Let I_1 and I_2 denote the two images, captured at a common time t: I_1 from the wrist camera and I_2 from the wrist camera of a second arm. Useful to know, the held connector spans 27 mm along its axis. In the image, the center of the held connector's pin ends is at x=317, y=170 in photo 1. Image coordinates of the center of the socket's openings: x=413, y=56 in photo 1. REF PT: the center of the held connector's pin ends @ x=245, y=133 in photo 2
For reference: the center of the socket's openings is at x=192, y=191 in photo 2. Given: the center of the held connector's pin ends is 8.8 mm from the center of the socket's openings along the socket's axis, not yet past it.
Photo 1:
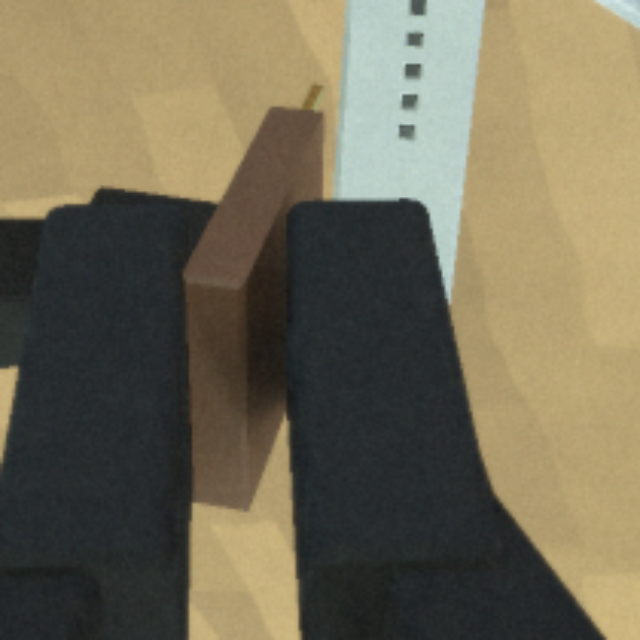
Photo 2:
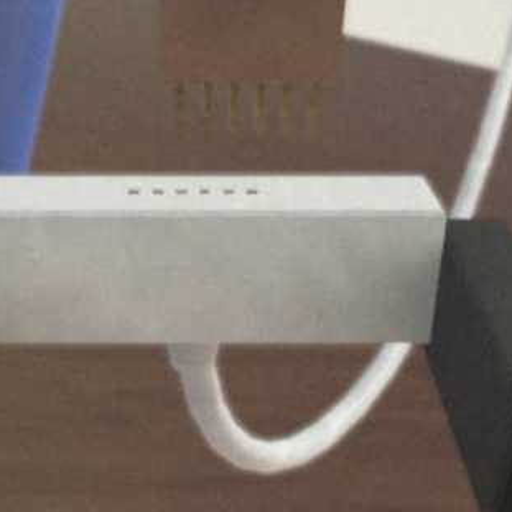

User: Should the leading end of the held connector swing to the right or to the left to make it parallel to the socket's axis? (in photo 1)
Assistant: left
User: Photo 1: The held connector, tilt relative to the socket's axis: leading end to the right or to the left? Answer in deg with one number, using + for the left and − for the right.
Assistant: -7.8
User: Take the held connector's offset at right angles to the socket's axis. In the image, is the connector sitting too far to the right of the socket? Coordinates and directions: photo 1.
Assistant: No
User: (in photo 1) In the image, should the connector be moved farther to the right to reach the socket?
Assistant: Yes
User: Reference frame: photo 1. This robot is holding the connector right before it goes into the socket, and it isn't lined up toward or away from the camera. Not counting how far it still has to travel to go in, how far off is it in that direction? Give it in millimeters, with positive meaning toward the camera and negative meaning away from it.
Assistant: -5.4 mm
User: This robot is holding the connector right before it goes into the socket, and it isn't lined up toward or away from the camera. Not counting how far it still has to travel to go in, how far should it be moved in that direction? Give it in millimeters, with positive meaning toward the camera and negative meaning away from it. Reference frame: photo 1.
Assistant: +5.4 mm
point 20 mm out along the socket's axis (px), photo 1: x=404, y=196
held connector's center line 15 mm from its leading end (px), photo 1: x=265, y=286
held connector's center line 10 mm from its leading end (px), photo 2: x=249, y=35
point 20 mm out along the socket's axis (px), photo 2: x=192, y=3
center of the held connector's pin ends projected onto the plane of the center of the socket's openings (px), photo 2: x=243, y=215
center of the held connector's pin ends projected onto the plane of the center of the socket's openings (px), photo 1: x=326, y=112
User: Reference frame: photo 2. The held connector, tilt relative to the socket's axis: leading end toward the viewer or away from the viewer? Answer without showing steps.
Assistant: away
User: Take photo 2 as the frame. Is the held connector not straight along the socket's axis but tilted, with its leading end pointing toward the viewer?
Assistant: no
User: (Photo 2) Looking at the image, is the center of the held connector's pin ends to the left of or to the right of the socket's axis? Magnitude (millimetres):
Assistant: 5.3 mm right
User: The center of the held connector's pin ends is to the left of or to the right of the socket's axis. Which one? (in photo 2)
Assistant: right
